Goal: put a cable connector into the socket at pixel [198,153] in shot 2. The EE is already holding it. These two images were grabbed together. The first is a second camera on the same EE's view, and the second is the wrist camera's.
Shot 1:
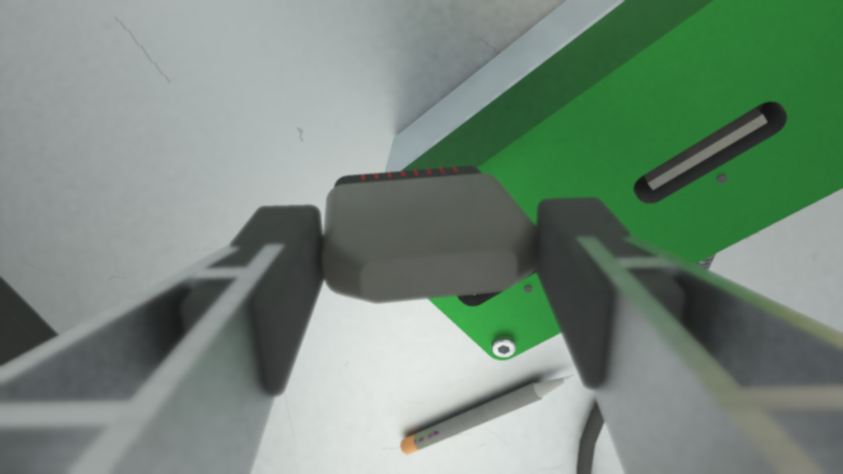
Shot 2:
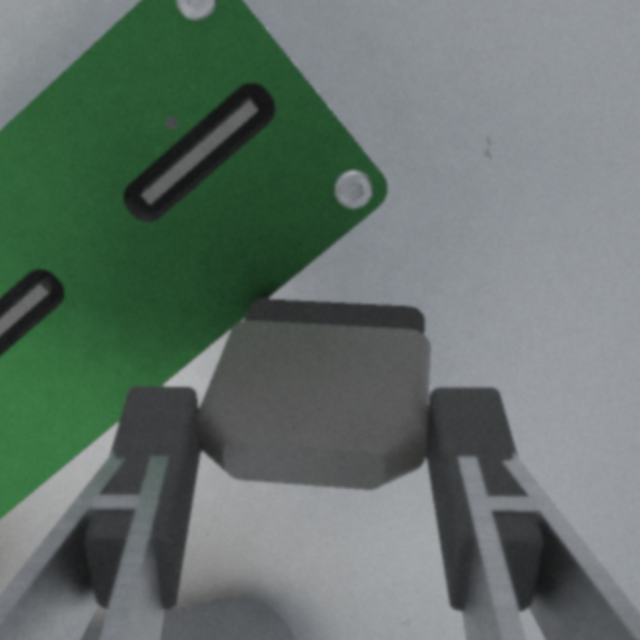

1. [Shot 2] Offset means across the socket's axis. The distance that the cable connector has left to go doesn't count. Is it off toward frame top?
No
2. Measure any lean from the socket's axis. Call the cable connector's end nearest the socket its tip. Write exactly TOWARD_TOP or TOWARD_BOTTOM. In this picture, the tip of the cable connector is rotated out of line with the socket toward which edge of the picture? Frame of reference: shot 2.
TOWARD_TOP
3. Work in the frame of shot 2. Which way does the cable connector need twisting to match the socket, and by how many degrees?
Counterclockwise, 39°
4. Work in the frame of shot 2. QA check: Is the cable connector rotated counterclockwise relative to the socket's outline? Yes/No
No
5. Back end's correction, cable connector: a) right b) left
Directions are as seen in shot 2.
a
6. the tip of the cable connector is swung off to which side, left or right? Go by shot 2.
right
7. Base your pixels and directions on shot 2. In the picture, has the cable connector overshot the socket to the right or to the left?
It has overshot to the right.
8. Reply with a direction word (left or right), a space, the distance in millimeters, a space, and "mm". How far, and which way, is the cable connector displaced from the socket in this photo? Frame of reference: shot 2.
right 22.5 mm
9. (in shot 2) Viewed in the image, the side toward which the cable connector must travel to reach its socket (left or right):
Left
